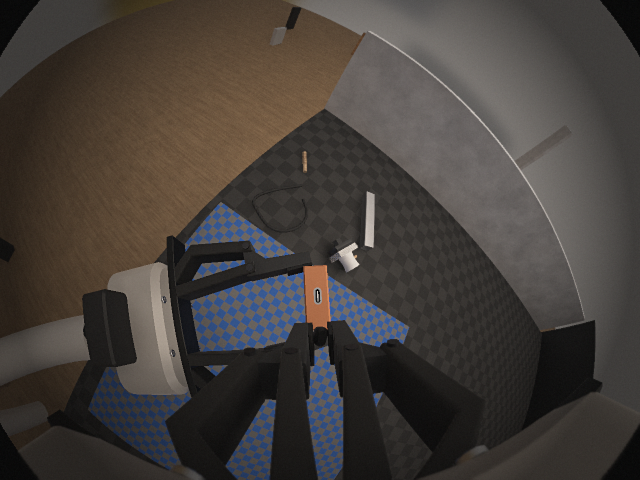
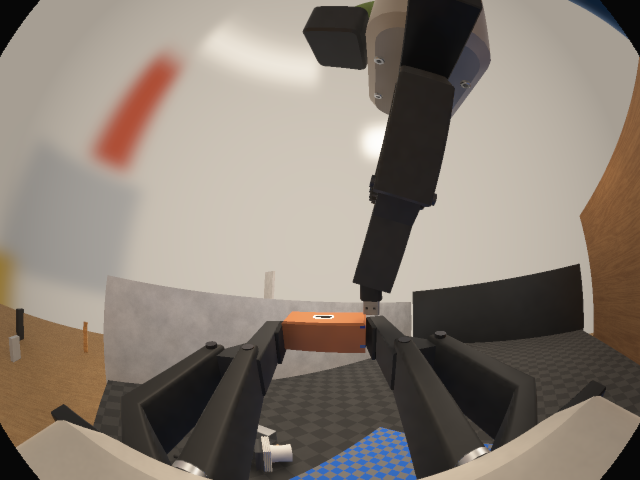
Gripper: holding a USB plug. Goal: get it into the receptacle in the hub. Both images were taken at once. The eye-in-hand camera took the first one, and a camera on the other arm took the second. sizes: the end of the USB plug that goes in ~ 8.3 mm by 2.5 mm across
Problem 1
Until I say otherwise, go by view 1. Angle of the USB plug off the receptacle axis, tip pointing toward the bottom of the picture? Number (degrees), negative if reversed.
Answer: 0.4

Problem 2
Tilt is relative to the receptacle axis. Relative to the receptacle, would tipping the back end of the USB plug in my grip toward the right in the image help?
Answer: No

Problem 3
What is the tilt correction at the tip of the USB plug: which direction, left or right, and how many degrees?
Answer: Right, 7.0°

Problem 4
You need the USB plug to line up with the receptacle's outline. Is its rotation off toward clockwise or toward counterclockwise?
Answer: It's off toward clockwise.

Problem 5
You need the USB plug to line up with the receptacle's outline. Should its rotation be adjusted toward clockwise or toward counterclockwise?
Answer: It should be adjusted toward counterclockwise.

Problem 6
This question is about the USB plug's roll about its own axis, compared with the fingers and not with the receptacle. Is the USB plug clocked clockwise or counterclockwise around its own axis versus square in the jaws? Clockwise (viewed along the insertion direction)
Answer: clockwise

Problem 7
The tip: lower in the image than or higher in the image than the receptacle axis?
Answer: lower

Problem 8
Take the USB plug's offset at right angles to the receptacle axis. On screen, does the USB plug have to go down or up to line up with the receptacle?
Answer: Up
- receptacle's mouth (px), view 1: [317, 295]
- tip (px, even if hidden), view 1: [316, 334]
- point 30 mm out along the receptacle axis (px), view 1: [317, 289]
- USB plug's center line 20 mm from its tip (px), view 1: [321, 336]
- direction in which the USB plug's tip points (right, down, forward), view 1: [-0.12, 0.35, 0.93]
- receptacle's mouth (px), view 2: [323, 316]
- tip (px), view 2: [371, 314]
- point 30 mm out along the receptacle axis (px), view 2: [319, 258]
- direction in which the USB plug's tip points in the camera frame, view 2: [0.04, 1.00, -0.06]
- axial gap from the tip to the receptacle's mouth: 2.0 mm
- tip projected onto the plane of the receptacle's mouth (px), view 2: [371, 318]
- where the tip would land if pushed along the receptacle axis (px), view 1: [316, 334]

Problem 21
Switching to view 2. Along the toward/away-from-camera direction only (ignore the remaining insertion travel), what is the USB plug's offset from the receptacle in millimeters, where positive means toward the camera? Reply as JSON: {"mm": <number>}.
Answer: {"mm": 4.5}

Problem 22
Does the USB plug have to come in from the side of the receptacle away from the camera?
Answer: No
